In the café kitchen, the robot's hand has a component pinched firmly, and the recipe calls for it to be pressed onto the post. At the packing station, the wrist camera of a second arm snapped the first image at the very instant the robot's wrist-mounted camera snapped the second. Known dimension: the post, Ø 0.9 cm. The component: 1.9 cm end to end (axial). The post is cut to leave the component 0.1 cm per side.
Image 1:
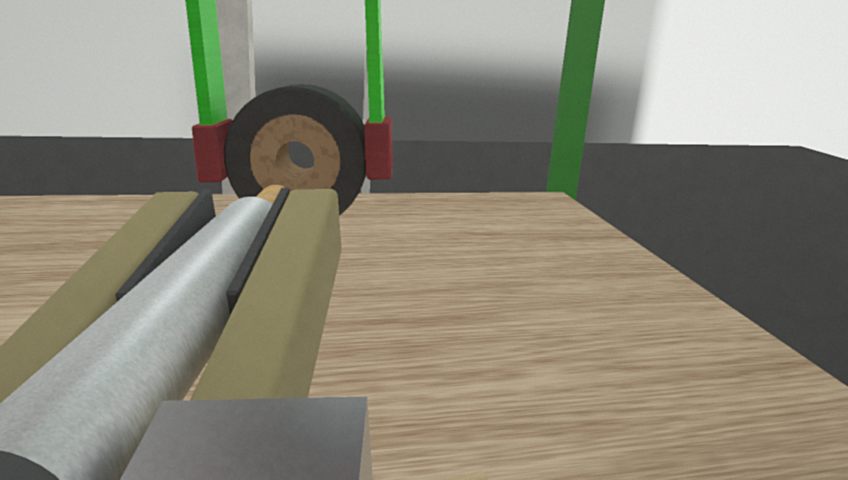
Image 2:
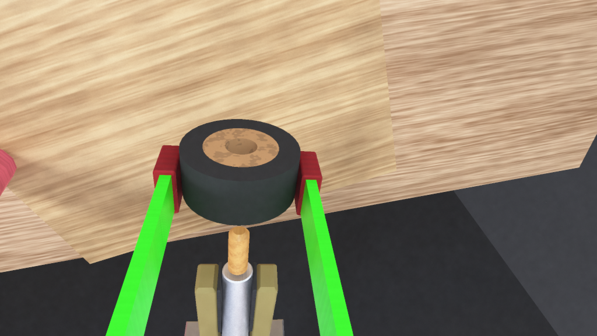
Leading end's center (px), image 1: (295, 160)
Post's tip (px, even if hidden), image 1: (278, 200)
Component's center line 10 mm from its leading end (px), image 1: (300, 155)
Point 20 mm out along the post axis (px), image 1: (293, 184)
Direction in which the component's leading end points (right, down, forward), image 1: [0.02, 0.28, -0.96]
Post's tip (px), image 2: (239, 230)
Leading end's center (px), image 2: (240, 189)
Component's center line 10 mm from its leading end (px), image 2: (240, 166)
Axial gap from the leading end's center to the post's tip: 26.8 mm
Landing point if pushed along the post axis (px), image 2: (238, 239)
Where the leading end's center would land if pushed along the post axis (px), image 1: (275, 179)

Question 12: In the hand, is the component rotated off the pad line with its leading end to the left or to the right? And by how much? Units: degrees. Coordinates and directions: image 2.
0 degrees

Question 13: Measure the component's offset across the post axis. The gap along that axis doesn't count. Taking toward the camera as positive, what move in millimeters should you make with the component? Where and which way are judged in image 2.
-5.5 mm

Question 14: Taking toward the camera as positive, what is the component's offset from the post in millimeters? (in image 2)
5.5 mm

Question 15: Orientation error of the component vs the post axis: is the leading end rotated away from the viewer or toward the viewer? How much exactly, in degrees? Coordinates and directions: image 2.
1 degree toward

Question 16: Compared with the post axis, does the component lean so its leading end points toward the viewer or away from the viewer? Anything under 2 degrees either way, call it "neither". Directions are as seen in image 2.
neither

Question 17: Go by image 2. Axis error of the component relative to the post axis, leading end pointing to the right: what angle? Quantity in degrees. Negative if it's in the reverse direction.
0

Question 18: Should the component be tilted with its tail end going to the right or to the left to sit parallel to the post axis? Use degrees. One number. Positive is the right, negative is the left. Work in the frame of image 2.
0

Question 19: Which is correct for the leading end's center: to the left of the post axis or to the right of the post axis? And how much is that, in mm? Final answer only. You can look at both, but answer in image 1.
0.4 mm left
